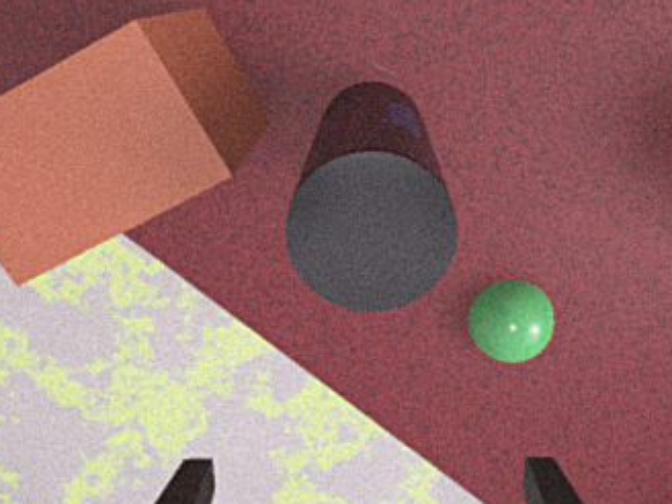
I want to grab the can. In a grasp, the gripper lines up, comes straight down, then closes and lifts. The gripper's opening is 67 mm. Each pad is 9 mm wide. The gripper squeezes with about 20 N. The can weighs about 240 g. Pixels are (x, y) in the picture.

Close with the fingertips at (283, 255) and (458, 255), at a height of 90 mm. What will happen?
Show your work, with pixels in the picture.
Way in: clear.
The fingers overlap it by 44 mm from their tips.
They only catch its edge, so the first finger pushes it aside.
Answer: A finger catches its edge, and pushes it aside.
